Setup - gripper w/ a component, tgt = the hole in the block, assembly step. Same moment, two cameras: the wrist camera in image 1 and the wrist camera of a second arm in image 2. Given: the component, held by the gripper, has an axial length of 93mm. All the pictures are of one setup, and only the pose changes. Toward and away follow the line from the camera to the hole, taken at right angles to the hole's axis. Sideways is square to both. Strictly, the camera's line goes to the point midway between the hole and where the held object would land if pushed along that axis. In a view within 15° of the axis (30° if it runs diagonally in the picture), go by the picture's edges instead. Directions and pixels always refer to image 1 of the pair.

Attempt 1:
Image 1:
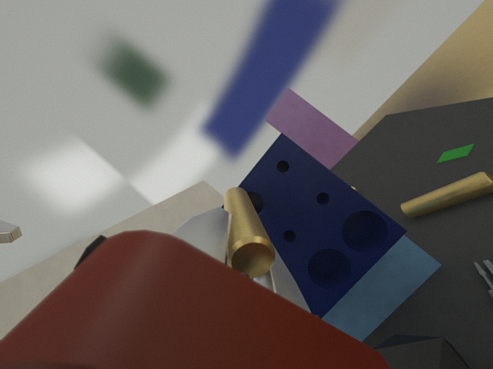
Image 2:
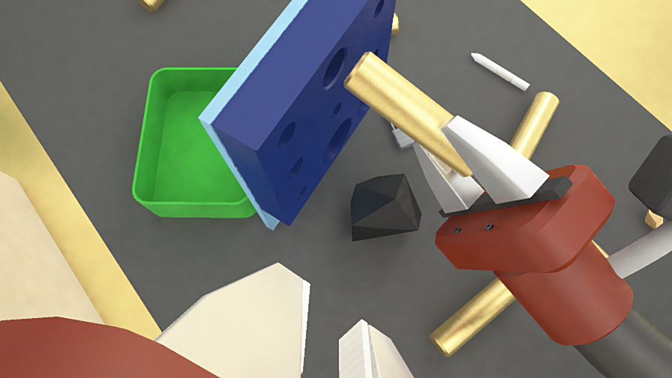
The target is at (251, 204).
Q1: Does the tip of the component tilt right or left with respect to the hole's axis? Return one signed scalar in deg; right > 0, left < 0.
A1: -15

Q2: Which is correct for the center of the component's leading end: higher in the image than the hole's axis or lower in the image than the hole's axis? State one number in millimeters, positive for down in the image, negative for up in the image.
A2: -8

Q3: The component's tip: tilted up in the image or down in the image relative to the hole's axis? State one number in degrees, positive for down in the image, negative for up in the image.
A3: -12
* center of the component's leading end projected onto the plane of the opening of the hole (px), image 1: (238, 196)
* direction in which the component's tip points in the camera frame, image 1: [-0.15, -0.25, 0.96]
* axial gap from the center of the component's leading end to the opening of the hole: 15 mm

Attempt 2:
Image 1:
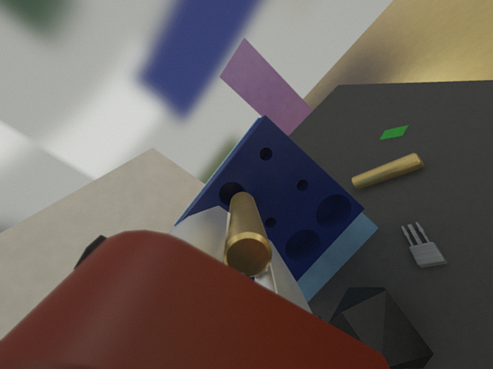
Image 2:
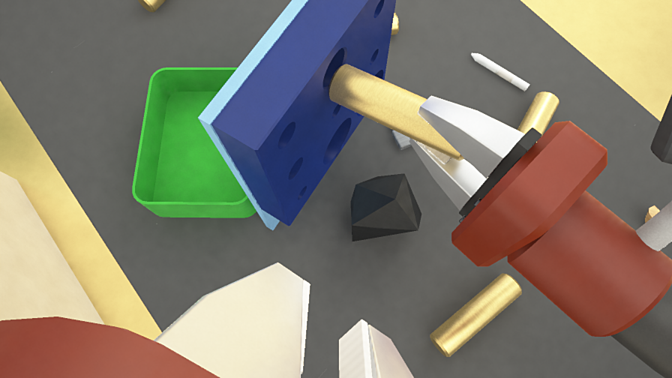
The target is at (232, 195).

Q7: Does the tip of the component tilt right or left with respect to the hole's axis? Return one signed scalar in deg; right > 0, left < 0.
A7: 4

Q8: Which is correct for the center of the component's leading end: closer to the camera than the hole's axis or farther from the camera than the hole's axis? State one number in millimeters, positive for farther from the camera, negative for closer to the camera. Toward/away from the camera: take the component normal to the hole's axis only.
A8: 11

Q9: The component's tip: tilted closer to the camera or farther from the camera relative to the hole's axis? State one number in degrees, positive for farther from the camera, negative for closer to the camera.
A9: 6
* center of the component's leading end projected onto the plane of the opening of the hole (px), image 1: (242, 202)
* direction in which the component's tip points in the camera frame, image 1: [-0.05, -0.17, 0.98]
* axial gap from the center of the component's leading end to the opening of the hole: 1 mm

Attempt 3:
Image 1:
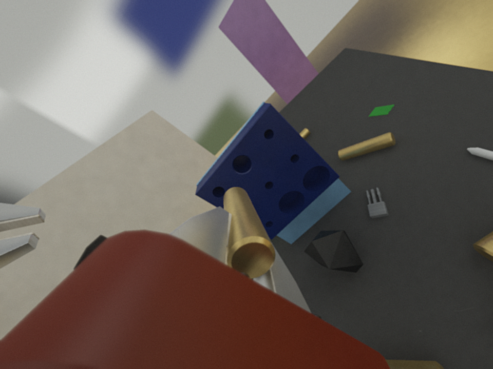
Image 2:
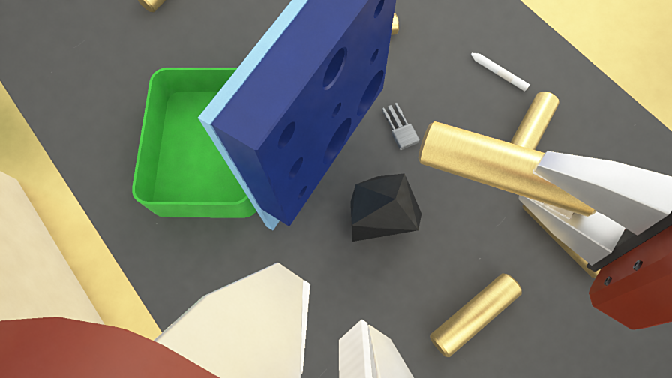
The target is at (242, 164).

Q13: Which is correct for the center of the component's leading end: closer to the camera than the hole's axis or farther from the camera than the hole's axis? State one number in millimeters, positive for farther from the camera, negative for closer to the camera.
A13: 5

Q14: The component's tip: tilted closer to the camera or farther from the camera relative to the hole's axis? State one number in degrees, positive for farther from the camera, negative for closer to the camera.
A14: 12
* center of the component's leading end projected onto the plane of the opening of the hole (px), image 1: (230, 171)
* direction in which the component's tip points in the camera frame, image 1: [-0.15, -0.25, 0.96]
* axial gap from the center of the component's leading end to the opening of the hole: 71 mm

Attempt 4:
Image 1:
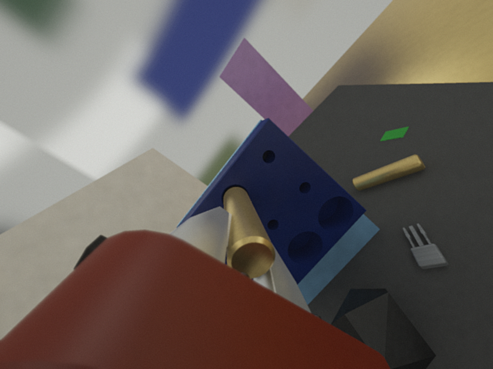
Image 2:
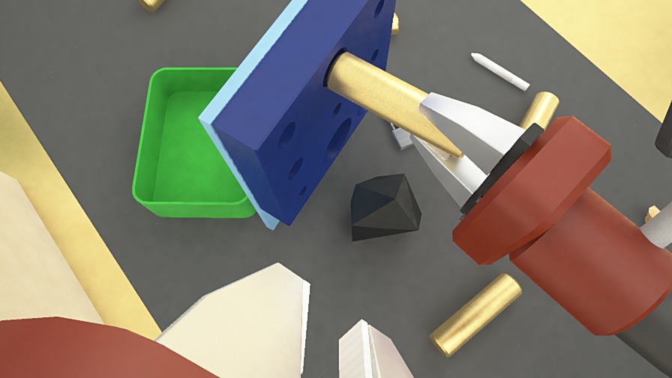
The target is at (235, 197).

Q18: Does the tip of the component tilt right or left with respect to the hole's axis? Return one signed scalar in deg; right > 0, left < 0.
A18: 0

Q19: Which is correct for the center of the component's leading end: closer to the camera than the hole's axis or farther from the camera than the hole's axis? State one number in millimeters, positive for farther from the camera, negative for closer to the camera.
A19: 0

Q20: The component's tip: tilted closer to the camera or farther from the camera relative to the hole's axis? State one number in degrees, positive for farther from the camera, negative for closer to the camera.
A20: 0
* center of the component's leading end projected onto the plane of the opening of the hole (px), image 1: (235, 198)
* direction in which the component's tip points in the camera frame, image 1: [-0.15, -0.25, 0.96]
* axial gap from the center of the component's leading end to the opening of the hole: 0 mm

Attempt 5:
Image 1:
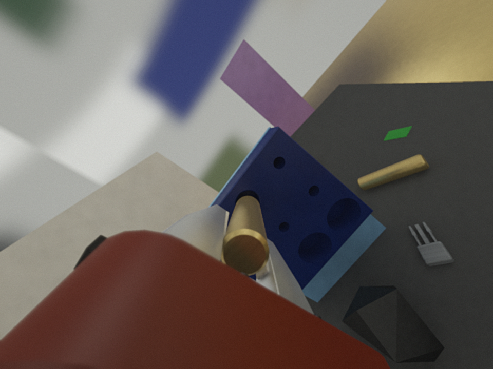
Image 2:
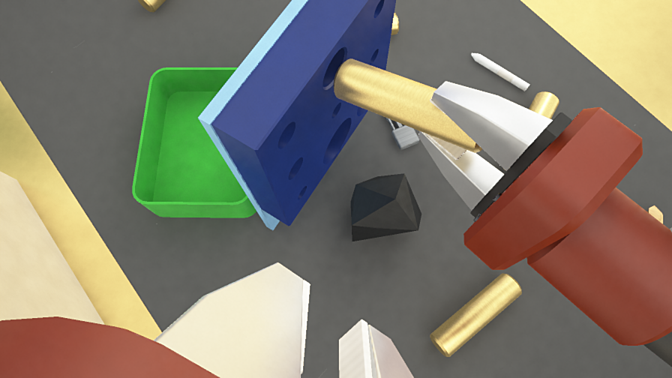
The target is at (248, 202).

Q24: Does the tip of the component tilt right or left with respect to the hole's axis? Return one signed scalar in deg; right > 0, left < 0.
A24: 6

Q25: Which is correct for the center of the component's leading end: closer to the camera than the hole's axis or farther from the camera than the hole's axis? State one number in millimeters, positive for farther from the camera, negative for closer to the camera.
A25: 2

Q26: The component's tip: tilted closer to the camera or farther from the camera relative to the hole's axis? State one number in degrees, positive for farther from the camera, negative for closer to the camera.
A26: 11
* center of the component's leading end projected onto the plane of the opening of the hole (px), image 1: (246, 204)
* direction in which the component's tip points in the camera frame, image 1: [0.03, -0.11, 0.99]
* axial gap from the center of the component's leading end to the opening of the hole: 7 mm
